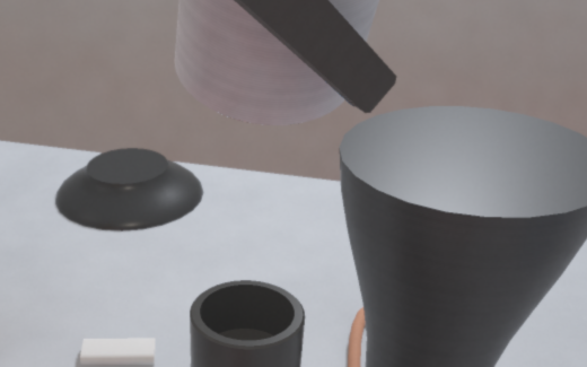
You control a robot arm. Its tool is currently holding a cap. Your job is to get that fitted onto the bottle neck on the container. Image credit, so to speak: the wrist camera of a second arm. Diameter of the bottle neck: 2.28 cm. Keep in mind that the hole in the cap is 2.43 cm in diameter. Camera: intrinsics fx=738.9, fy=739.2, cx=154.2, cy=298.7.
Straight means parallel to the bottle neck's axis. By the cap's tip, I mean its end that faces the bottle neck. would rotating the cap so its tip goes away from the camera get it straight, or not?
no

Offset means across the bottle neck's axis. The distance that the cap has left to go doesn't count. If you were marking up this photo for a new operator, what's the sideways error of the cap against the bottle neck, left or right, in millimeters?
Right, 1.4 mm

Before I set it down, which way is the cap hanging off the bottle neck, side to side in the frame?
Right

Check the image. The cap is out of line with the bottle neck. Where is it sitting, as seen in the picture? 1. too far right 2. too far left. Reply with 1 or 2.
1

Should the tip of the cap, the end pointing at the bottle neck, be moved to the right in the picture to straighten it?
Yes

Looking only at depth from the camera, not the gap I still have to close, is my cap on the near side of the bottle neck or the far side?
It's on the far side.

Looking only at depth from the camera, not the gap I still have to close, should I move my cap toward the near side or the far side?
Toward the near side.
